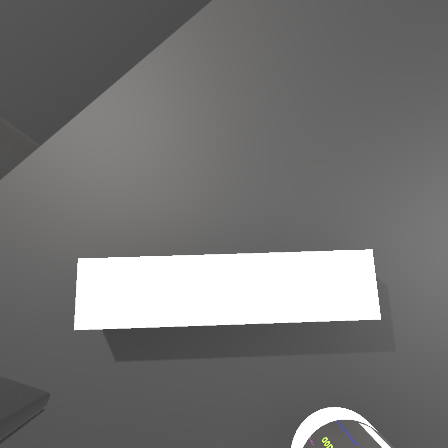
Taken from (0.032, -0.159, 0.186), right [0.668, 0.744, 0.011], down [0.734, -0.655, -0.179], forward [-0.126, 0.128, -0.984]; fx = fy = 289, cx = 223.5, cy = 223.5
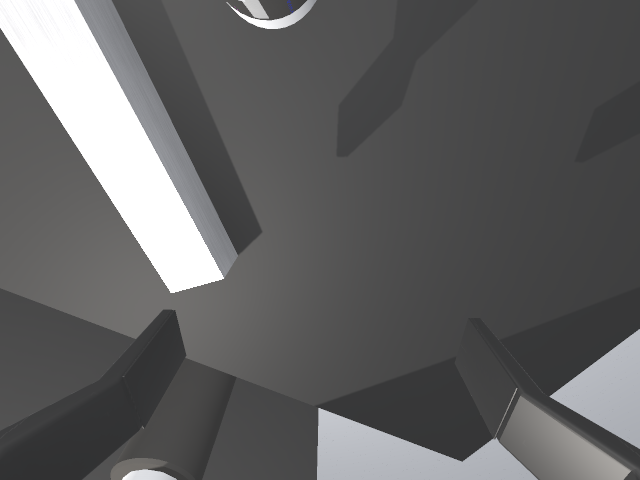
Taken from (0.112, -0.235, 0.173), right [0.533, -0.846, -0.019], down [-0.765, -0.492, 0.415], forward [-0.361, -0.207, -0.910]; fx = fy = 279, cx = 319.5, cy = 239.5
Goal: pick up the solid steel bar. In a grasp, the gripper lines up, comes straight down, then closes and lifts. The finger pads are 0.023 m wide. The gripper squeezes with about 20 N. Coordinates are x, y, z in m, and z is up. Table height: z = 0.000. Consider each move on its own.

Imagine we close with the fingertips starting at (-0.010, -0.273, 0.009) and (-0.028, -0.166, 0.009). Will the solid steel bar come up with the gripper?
No.

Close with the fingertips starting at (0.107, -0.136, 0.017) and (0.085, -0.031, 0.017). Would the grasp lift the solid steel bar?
No

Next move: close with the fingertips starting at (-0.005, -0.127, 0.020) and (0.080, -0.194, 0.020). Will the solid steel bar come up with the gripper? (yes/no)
yes

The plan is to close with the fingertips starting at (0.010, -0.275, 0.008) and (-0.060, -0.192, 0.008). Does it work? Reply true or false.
false

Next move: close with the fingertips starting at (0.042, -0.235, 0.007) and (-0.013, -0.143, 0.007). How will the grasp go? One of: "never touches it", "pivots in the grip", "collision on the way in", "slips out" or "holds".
pivots in the grip

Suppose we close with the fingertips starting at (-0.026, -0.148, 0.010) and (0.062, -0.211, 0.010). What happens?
It swings in the fingers, since they grip too far from its center of mass.

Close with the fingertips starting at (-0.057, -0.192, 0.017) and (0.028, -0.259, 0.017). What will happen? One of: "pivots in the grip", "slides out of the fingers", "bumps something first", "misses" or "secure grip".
pivots in the grip
